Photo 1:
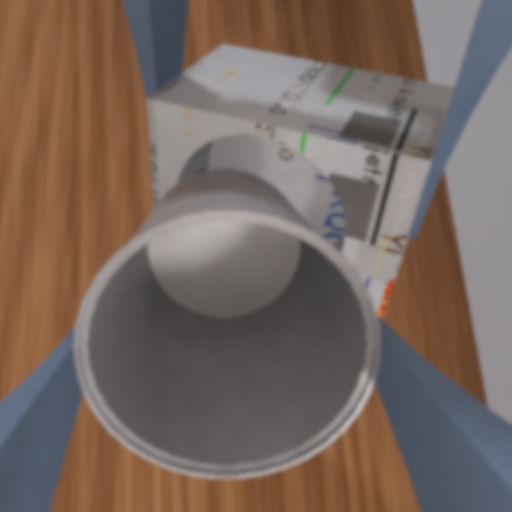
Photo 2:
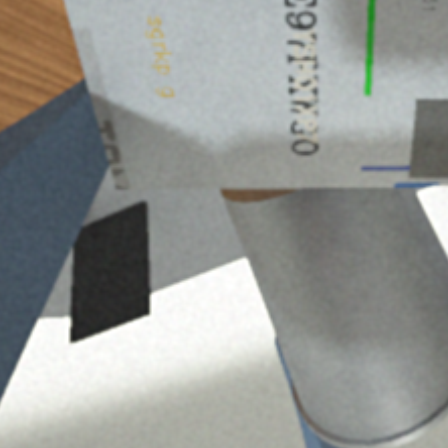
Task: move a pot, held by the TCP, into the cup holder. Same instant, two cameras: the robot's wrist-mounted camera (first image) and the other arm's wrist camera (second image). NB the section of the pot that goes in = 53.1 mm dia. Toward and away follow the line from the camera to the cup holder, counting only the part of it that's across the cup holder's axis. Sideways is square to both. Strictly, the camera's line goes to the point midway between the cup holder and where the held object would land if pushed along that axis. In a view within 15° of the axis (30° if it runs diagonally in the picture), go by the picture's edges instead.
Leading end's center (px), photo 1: [224, 248]
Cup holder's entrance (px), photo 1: [256, 220]
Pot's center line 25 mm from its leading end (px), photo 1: [225, 275]
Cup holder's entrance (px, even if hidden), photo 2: [310, 93]
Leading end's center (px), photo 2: [299, 147]
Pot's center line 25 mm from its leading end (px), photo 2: [329, 216]
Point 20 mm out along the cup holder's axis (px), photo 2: [311, 145]
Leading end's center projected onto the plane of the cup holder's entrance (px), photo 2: [297, 94]
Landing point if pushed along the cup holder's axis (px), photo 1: [246, 217]
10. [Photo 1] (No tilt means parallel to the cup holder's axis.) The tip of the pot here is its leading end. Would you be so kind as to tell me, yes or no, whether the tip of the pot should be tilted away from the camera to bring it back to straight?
No
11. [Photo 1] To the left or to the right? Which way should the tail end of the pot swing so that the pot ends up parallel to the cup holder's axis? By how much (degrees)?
Left, 12 degrees
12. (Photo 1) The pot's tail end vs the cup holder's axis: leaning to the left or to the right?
Right
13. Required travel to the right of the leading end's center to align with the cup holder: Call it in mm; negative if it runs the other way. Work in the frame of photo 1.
4
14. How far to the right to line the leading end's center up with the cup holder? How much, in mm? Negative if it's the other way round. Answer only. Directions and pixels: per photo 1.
4
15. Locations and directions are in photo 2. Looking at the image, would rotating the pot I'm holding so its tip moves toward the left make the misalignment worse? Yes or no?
Yes
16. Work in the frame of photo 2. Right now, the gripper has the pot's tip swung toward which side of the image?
Left
